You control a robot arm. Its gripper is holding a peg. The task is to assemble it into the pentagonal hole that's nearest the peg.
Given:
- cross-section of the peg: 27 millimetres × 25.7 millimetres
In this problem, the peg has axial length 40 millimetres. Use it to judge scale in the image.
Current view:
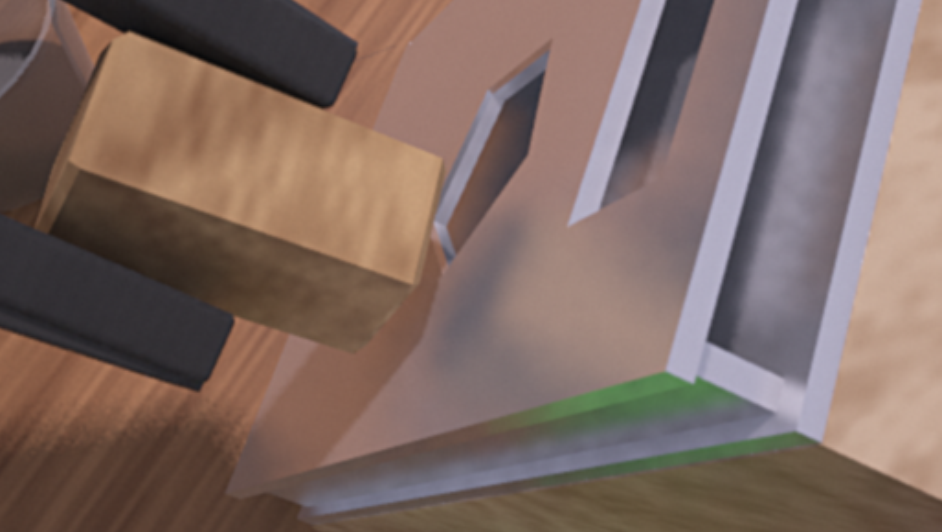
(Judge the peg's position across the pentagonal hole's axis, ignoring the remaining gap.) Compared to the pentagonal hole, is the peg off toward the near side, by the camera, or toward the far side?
Toward the near side, 2.8 mm.
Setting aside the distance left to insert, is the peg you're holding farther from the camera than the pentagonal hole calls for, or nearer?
Nearer
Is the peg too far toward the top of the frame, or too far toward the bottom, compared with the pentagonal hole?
Too far toward the bottom
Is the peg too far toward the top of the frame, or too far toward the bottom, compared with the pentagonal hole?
Too far toward the bottom
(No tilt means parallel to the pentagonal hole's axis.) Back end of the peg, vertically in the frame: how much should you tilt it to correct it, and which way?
4°, up
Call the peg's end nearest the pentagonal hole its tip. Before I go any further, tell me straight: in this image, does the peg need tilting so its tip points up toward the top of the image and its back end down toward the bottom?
No
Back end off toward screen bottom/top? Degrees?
Toward screen bottom, 4°
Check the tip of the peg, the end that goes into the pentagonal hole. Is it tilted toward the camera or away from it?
Away from it
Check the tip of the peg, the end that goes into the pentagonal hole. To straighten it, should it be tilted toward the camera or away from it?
Toward the camera
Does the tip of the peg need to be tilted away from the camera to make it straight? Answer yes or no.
no
